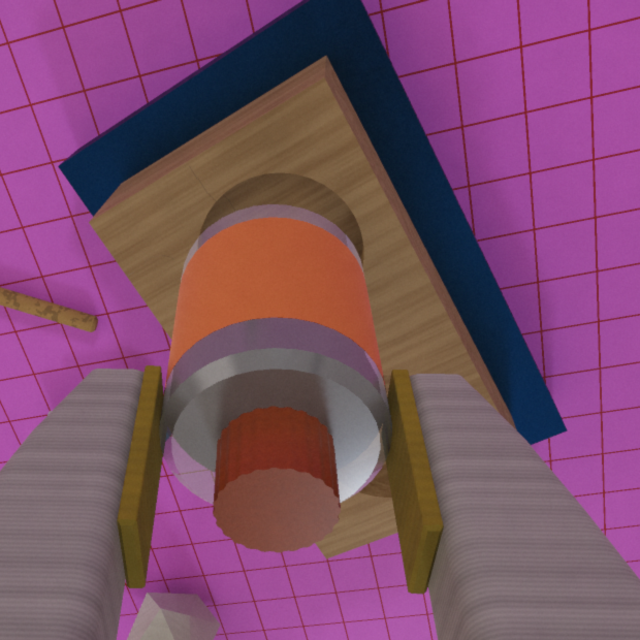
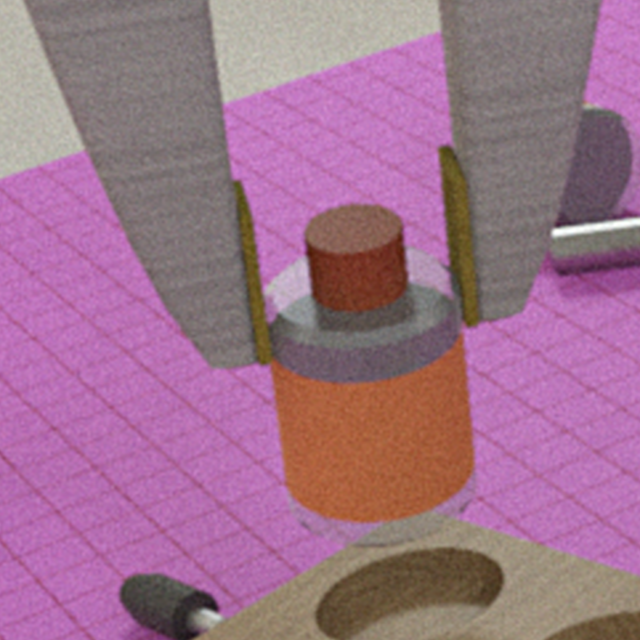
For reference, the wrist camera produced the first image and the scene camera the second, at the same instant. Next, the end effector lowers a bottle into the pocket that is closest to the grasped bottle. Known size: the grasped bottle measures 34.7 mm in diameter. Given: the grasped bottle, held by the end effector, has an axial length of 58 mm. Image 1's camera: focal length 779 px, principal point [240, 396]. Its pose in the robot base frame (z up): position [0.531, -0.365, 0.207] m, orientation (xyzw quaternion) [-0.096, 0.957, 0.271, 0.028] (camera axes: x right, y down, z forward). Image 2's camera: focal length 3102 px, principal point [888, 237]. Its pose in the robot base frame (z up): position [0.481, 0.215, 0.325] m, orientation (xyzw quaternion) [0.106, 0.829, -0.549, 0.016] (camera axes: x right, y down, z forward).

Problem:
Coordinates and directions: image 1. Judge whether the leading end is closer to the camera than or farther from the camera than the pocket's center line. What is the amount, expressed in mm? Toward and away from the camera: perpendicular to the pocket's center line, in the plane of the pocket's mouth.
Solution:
2.2 mm closer
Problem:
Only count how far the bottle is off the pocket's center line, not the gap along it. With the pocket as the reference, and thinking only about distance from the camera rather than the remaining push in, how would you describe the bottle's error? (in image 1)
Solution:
Closer to the camera than the target
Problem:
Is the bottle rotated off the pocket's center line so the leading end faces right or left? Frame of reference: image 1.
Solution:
left
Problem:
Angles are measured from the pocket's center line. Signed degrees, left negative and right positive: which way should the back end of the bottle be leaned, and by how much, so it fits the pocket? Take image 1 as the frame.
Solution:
-6°
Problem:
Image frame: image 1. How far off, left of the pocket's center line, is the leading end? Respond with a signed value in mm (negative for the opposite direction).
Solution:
+0.6
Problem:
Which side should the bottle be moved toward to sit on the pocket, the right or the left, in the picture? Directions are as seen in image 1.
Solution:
right
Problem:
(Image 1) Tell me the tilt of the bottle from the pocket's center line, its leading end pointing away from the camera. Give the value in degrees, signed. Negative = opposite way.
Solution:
-9
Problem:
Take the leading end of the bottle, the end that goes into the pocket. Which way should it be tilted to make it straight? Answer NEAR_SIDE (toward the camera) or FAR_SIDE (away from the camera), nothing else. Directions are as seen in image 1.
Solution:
FAR_SIDE
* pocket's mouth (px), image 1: [280, 256]
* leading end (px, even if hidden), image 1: [272, 282]
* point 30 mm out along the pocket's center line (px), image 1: [269, 315]
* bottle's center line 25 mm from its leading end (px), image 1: [273, 362]
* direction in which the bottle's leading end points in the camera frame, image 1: [0.02, -0.65, 0.76]
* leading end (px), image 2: [383, 497]
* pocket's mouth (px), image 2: [409, 596]
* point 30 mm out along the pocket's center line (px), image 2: [376, 454]
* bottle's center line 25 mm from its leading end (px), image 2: [371, 384]
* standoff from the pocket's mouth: 20.1 mm
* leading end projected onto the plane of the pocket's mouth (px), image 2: [406, 591]
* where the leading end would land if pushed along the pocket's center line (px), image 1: [278, 246]
